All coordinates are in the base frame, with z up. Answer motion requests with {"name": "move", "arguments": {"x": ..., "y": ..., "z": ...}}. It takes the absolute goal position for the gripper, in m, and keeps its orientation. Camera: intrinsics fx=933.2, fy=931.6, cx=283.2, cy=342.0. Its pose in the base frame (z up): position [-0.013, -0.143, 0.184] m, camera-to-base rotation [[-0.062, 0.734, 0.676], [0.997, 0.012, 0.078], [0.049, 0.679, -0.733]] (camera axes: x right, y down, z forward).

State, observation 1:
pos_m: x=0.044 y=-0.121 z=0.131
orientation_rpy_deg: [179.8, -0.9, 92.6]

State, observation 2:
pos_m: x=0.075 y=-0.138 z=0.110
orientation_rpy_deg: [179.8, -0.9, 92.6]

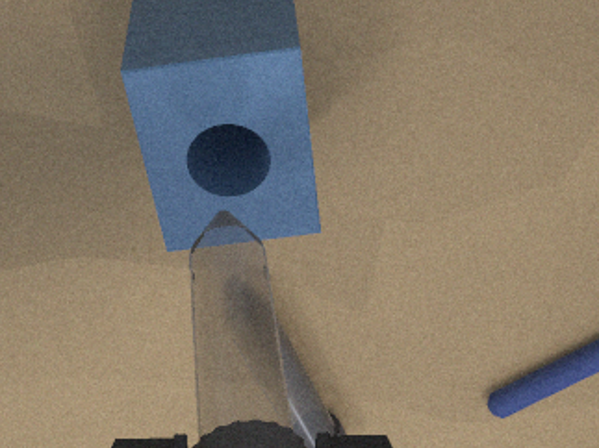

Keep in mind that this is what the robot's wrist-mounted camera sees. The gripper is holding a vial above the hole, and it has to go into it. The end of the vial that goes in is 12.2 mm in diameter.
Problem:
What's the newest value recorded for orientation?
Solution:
[179.8, -0.9, 92.6]
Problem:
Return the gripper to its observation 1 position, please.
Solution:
{"name": "move", "arguments": {"x": 0.044, "y": -0.121, "z": 0.131}}
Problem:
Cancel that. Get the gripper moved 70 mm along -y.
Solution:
{"name": "move", "arguments": {"x": 0.075, "y": -0.208, "z": 0.110}}
